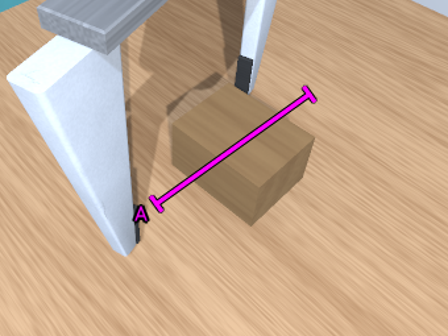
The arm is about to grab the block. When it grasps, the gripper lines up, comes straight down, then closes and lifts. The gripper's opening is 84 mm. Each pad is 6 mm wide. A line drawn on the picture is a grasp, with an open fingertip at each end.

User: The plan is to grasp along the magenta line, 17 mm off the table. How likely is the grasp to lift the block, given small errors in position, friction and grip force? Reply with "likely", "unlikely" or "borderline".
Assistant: likely
